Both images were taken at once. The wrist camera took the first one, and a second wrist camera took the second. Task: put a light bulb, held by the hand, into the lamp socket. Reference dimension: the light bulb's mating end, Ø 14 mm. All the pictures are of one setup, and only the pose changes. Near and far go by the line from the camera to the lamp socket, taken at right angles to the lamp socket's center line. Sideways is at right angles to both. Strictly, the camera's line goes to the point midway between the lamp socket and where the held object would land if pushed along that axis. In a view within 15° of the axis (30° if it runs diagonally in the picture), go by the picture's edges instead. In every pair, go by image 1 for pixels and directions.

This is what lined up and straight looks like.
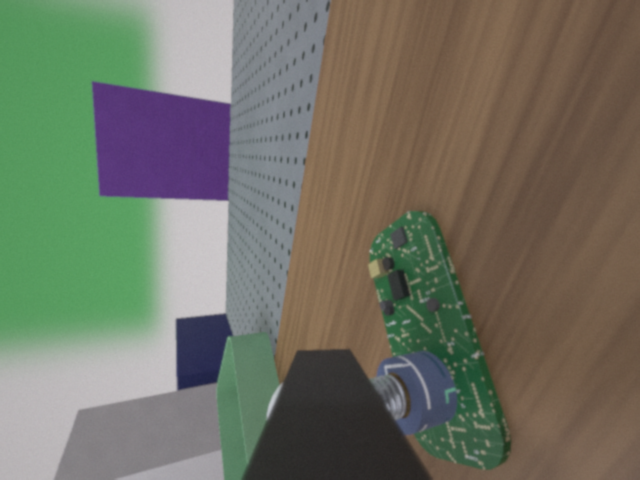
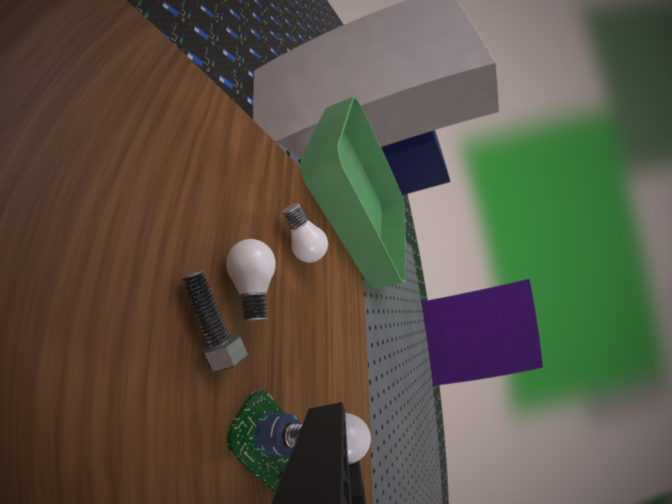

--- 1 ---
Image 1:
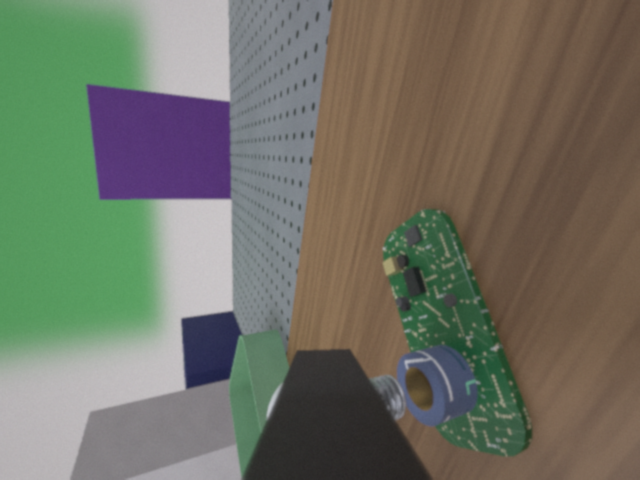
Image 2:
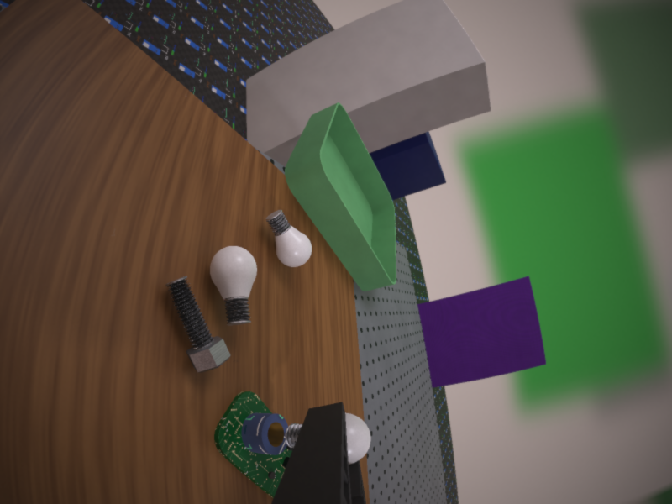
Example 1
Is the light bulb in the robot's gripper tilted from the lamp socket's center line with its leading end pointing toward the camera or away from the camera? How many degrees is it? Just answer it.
away, 1.3 deg

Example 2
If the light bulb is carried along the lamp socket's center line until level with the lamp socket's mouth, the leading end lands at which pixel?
[418, 387]

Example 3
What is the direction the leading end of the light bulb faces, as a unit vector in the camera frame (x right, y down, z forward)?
[0.91, -0.01, 0.42]

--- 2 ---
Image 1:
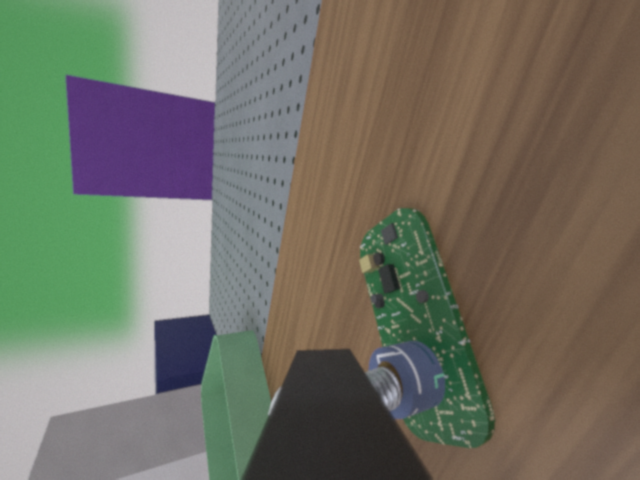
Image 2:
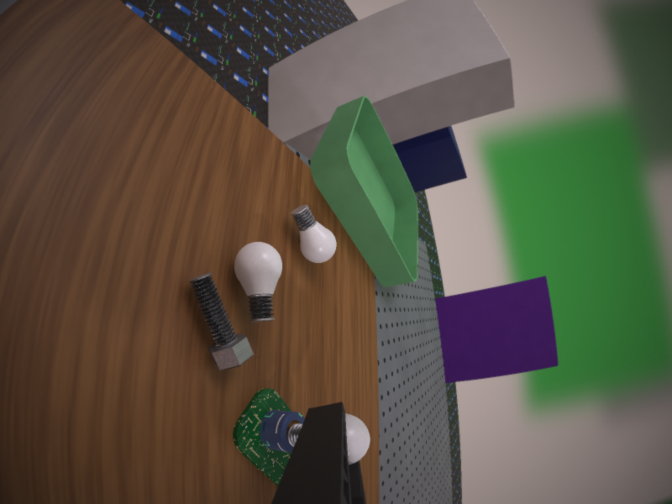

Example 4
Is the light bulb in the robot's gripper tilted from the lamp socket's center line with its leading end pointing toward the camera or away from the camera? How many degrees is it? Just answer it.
away, 1.6 deg

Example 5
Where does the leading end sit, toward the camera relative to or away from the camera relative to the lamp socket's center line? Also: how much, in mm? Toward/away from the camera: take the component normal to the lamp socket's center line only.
toward, 2 mm

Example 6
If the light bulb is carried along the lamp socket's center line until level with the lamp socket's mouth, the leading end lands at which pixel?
[393, 385]

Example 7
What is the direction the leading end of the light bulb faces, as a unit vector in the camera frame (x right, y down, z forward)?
[0.85, -0.07, 0.53]

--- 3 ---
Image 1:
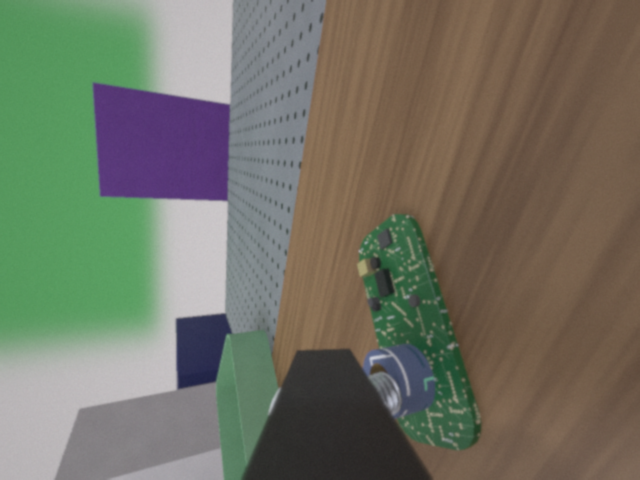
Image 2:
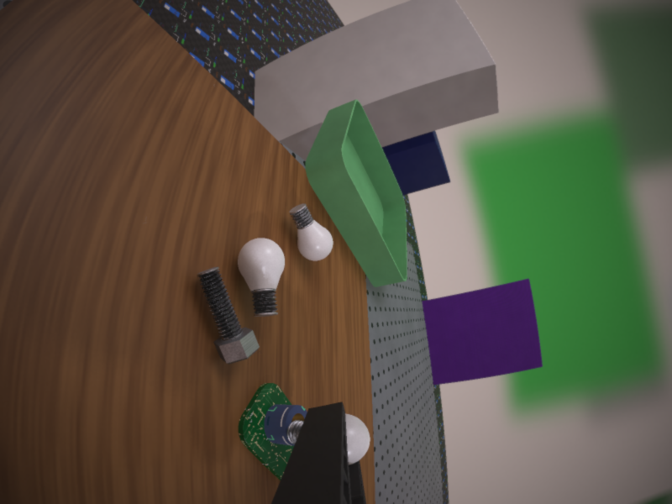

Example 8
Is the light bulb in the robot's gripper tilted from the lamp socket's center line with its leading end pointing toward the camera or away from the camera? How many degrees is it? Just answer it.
away, 6.8 deg

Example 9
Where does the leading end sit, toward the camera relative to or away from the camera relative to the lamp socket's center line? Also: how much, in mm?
toward, 6 mm

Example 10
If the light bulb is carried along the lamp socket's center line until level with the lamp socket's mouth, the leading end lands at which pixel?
[392, 391]

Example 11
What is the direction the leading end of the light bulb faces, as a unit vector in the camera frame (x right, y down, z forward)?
[0.85, 0.00, 0.53]

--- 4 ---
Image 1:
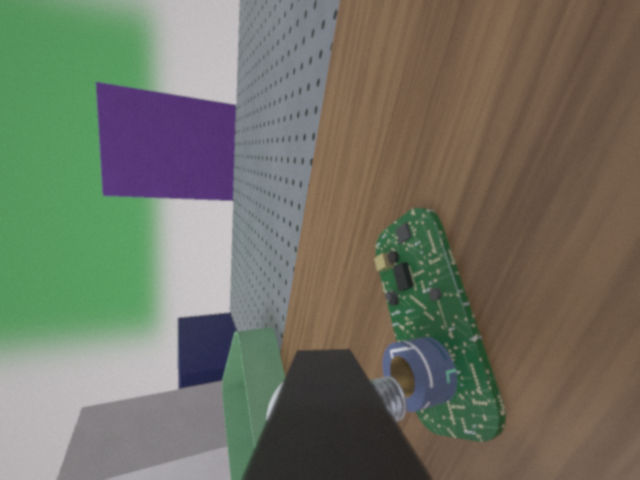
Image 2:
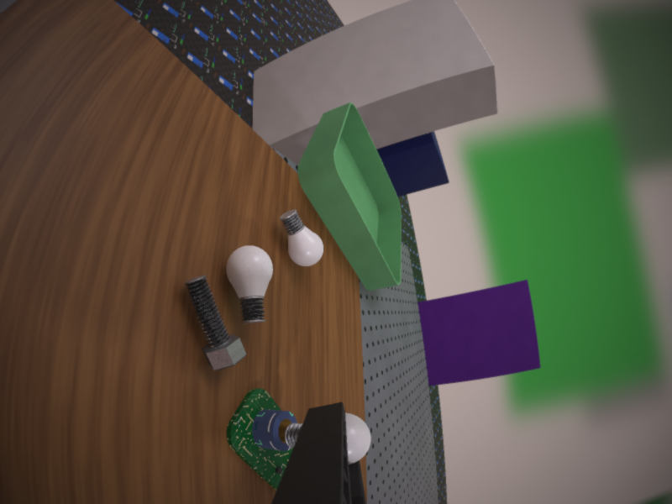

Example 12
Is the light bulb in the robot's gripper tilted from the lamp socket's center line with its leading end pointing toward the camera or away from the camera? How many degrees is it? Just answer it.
away, 0.1 deg

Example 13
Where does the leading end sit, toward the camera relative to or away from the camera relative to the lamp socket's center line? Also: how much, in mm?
toward, 5 mm

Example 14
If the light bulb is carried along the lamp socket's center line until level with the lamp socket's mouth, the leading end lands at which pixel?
[415, 391]

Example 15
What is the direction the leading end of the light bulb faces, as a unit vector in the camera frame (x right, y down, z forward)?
[0.91, 0.00, 0.41]
